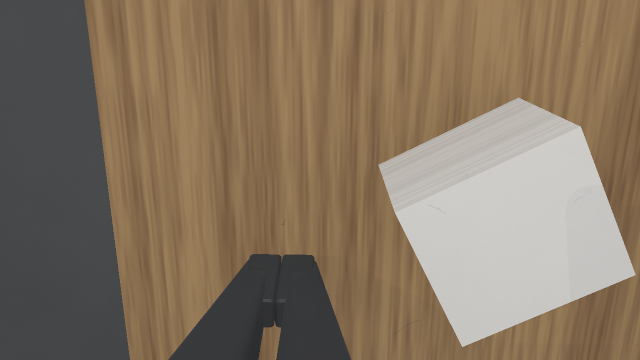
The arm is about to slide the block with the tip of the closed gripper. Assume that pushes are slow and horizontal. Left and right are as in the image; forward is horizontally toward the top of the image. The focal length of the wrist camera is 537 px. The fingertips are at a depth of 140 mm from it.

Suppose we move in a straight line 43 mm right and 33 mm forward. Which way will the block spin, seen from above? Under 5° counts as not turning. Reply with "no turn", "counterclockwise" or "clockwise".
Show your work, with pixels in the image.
The push goes from (282, 266) to (458, 144).
In the image, it goes mostly right.
The center of mass is at (492, 213). Projected to the push's height, it's at (486, 205).
The push's line passes above the center of mass.
Pushing right, above the center of mass, turns it clockwise.
Answer: clockwise
